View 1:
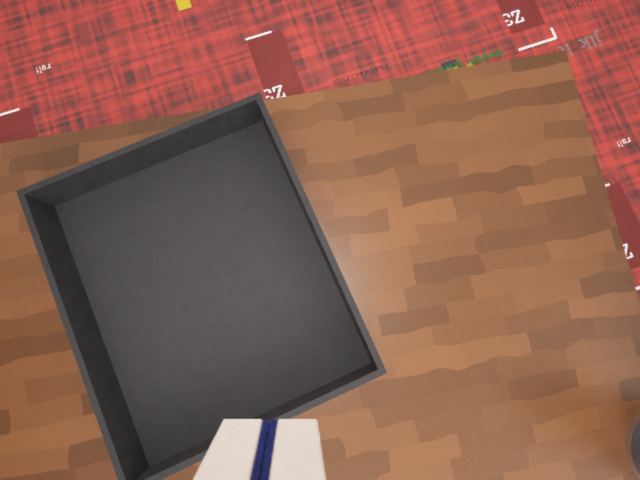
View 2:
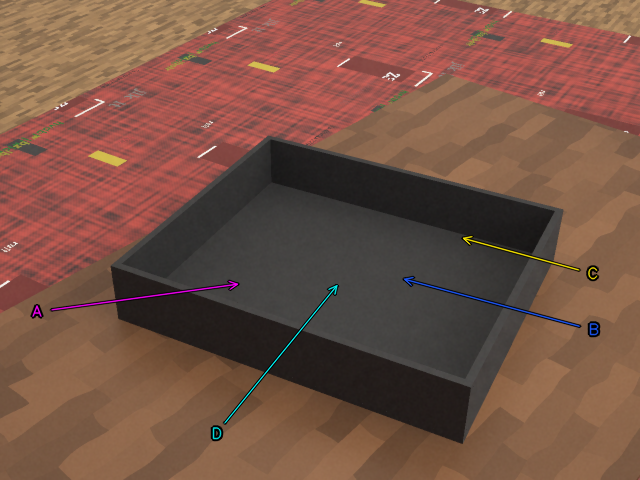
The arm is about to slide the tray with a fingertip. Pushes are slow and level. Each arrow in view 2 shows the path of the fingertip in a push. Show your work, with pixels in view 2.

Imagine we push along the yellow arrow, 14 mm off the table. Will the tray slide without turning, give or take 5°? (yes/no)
Center of mass: (347, 273)
Path: (578, 270) to (463, 238)
Looking along the push, its line passes 58 mm right of the center of mass.
Pushing on the right turns it counterclockwise.
Answer: no
